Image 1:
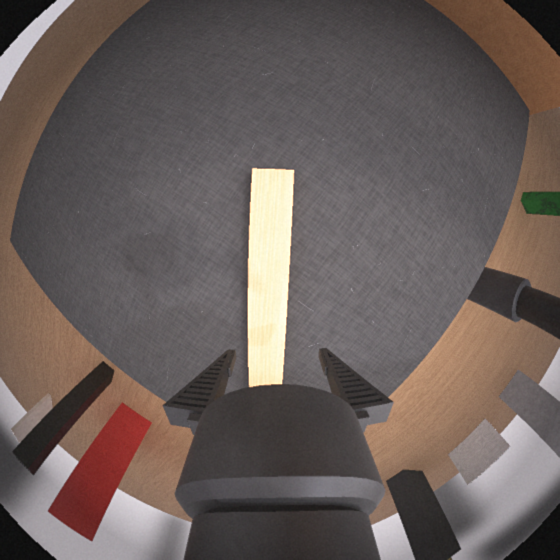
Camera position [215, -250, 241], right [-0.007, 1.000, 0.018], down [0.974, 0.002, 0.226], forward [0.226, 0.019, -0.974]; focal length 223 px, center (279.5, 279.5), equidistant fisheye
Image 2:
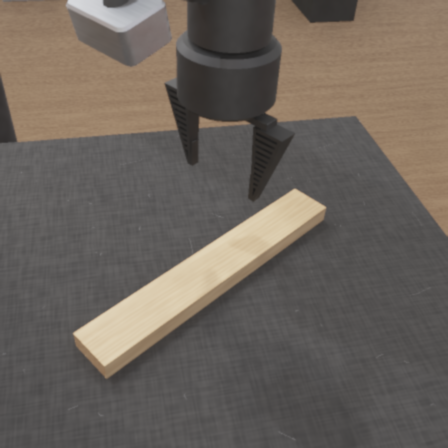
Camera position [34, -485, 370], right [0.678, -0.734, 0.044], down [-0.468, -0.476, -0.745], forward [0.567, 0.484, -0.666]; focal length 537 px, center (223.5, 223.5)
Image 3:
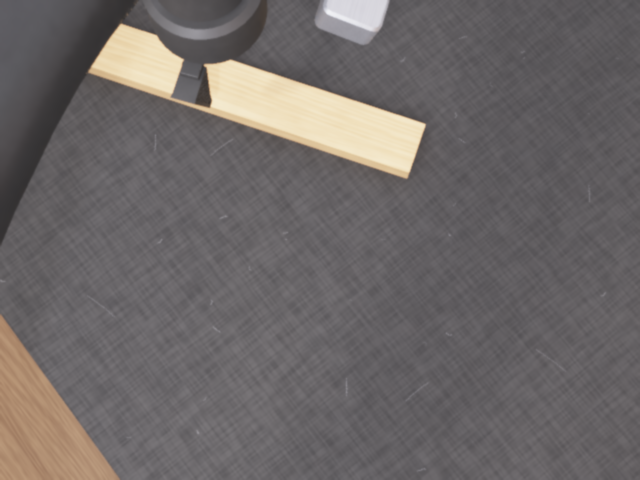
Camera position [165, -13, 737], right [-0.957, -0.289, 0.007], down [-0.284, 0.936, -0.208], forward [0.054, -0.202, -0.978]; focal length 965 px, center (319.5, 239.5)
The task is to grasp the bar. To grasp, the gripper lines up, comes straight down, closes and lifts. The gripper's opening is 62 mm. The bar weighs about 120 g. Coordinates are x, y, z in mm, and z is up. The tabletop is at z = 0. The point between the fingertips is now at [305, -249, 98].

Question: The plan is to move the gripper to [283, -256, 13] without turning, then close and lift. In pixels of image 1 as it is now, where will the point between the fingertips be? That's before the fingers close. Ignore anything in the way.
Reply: [270, 293]

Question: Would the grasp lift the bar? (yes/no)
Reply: yes
